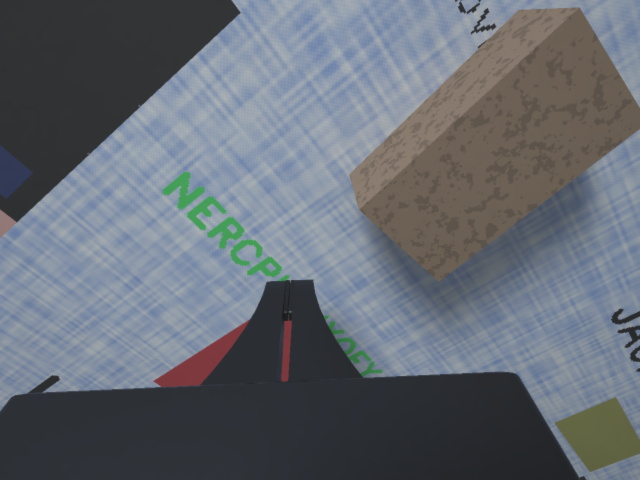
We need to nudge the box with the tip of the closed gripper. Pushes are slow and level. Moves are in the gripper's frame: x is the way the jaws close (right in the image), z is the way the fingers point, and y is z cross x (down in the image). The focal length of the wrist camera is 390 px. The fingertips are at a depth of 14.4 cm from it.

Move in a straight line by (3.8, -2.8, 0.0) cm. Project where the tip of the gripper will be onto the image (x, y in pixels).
(399, 211)

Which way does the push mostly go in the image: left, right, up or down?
right

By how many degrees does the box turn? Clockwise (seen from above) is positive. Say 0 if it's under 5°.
0

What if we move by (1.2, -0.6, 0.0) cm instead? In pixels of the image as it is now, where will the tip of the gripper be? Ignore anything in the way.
(321, 268)

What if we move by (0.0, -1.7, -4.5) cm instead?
(279, 335)
